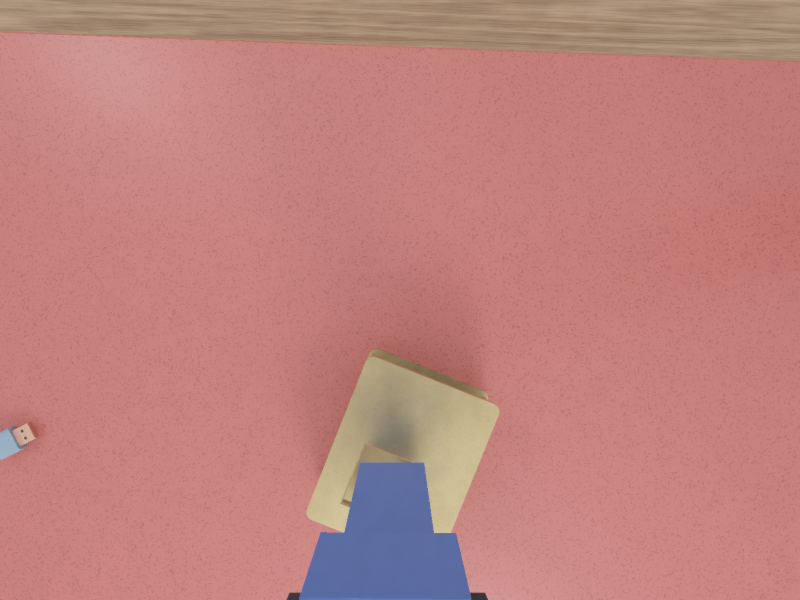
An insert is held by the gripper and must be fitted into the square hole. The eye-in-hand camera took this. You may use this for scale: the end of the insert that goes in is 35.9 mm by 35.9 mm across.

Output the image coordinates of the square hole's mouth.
(383, 485)

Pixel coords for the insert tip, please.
(392, 494)

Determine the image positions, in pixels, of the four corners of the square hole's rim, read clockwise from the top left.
(365, 444), (424, 467), (400, 526), (342, 502)

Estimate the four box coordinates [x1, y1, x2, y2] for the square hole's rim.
[342, 444, 424, 526]

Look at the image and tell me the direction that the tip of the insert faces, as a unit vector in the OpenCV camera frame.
[0.01, -0.03, 1.00]

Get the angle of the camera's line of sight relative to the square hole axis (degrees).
22°

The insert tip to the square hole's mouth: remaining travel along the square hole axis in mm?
20.7 mm

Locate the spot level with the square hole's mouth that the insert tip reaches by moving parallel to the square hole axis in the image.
(392, 479)

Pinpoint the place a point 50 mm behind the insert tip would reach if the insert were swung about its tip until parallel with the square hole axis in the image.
(390, 539)

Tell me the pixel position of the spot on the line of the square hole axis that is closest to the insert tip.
(381, 500)

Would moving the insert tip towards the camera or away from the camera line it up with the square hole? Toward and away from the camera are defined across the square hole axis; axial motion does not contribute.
Away

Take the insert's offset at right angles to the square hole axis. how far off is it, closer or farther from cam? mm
closer, 3.8 mm

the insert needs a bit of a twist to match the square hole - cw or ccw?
cw

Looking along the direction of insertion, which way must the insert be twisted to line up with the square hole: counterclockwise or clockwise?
clockwise

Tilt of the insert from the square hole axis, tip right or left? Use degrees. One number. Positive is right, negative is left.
0

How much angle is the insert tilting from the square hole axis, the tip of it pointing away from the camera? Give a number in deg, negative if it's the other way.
0

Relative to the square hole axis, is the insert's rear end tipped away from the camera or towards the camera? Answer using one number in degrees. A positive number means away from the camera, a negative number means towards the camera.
0

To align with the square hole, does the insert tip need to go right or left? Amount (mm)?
Left, 5.5 mm

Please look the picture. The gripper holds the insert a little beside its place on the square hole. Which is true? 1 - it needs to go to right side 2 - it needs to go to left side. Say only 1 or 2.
2
